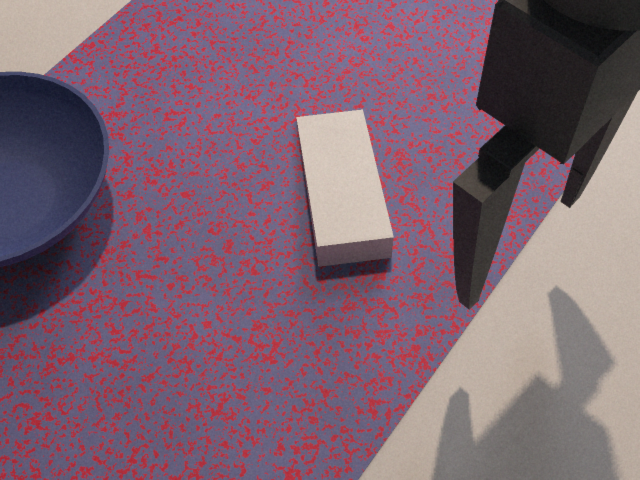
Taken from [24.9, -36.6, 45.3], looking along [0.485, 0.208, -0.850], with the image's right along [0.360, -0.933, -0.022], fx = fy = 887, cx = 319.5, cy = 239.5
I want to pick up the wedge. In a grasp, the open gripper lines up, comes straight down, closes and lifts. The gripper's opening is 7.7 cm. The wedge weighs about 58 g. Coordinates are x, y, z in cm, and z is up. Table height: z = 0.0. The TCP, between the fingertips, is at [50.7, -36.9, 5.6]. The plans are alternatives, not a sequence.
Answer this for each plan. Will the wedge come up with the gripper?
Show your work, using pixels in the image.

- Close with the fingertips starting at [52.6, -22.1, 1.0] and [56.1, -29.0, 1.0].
Open fingertips: [278, 191] and [403, 180]
Their height above the table: 1.0 cm
Way in: clear.
The fingers overlap it by 0.5 cm from their tips.
Width at the pads: 4.3 cm
Once gripped, the pads press on it head-on.
Weight: about 58 g
Center of mass: [345, 197], 0.8 cm horizontally from the middle of where it's gripped
The pads can hold that.
Answer: Yes

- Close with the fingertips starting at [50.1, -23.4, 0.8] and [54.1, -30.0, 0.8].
Open fingertips: [281, 231] and [408, 211]
Their height above the table: 0.8 cm
Way in: clear.
The fingers overlap it by 1.2 cm from their tips.
Width at the pads: 4.3 cm
Once gripped, the pads press on it head-on.
Weight: about 58 g
Center of mass: [345, 197], 1.7 cm horizontally from the middle of where it's gripped
The pads can hold that.
Answer: Yes

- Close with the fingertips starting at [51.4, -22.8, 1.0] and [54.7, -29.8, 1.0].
Open fingertips: [281, 209] and [409, 200]
Their height above the table: 1.0 cm
Way in: clear.
The fingers overlap it by 0.7 cm from their tips.
Width at the pads: 4.3 cm
Once gripped, the pads press on it head-on.
Weight: about 58 g
Center of mass: [345, 197], 0.8 cm horizontally from the middle of where it's gripped
The pads can hold that.
Answer: Yes

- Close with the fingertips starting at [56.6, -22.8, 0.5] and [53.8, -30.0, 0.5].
Open fingertips: [311, 150] and [406, 217]
Their height above the table: 0.5 cm
Way in: a finger hits the wedge at [308, 150].
Answer: No

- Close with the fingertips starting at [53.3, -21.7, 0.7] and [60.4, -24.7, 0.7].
Open fingertips: [276, 183] and [360, 113]
Their height above the table: 0.7 cm
Way in: clear.
The fingers overlap it by 0.4 cm from their tips.
They meet a corner or a slope.
That's too steep for friction to hold.
Answer: No
